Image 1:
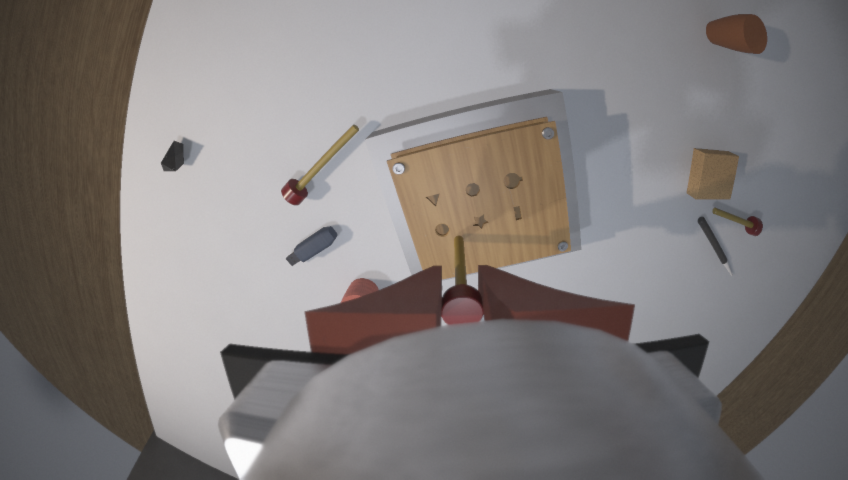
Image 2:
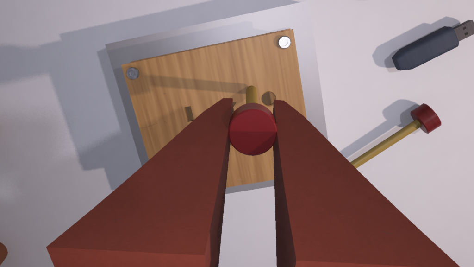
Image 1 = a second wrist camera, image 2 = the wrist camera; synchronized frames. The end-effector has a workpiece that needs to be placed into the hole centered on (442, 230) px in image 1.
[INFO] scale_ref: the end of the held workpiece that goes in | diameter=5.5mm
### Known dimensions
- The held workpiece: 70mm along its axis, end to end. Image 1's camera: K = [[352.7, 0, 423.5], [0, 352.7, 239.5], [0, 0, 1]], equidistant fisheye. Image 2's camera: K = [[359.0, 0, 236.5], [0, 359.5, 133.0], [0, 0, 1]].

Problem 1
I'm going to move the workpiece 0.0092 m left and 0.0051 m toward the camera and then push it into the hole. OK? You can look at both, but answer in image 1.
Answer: Yes. It's already straight, so go ahead.
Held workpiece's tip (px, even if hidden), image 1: (458, 239)
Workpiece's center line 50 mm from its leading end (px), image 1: (461, 287)
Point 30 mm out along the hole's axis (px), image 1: (442, 256)
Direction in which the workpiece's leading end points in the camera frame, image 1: [0.06, -0.44, 0.90]
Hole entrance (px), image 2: (268, 99)
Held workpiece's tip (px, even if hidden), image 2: (251, 90)
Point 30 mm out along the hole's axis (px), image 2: (270, 112)
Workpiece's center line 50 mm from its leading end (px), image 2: (252, 117)
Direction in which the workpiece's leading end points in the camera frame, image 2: [0.03, -0.33, 0.94]
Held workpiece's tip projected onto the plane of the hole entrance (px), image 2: (251, 89)
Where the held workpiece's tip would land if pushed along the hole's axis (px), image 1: (458, 237)
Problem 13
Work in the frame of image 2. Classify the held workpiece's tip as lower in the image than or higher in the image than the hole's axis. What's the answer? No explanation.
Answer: Higher
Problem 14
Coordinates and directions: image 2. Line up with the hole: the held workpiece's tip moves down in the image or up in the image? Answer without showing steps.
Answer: Down
